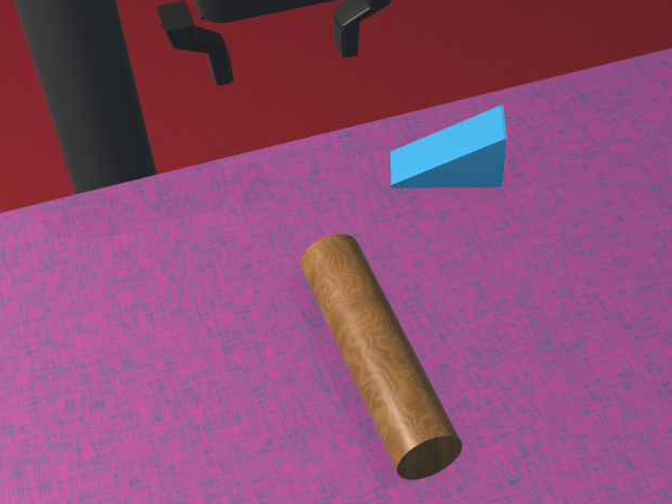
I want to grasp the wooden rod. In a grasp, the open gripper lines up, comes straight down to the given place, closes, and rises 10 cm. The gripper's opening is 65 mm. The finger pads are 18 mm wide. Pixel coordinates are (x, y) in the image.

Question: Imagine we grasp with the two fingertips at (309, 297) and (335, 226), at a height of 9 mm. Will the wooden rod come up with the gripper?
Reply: No.
